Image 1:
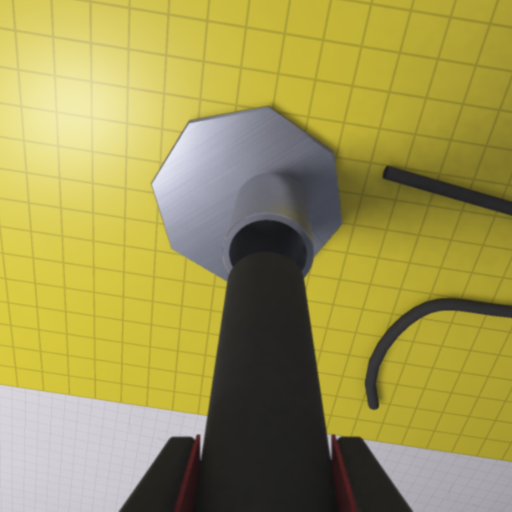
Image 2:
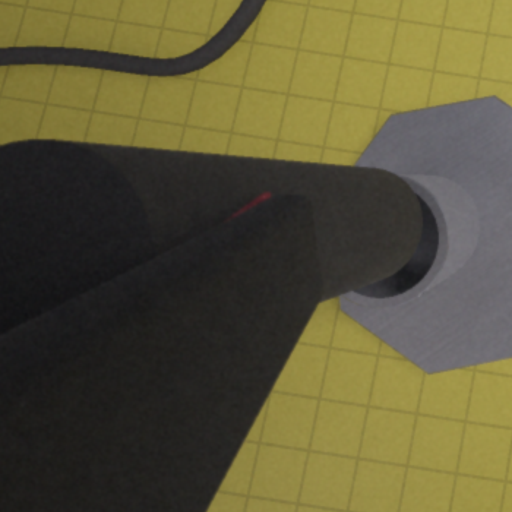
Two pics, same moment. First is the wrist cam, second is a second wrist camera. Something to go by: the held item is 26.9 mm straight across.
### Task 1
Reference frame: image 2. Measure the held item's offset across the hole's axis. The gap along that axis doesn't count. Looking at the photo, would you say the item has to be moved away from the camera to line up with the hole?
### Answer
Yes

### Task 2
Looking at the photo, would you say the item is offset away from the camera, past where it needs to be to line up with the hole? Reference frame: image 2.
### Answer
No

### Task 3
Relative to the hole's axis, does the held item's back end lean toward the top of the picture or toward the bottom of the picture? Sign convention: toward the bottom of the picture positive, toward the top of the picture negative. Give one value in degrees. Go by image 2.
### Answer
-1.3

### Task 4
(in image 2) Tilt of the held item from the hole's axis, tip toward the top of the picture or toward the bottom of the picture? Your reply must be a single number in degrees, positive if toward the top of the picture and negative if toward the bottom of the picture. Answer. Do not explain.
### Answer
-1.3

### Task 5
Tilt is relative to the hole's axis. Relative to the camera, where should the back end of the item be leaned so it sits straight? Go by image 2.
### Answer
Toward the camera
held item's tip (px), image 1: [265, 285]
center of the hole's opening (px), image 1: [267, 255]
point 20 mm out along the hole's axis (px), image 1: [265, 286]
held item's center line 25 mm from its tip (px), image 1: [265, 336]
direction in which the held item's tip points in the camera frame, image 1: [0.00, -0.40, 0.92]
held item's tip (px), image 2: [366, 224]
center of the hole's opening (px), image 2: [382, 240]
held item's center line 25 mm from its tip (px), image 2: [314, 231]
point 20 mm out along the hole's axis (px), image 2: [352, 248]
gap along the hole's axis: 12.3 mm
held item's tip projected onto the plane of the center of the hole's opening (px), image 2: [383, 221]
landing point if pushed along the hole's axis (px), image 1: [267, 266]

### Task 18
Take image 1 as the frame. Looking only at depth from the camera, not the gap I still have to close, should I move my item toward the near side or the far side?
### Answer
Toward the near side.

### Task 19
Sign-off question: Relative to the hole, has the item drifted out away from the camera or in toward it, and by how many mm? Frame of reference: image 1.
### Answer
Out away from the camera, 4.8 mm
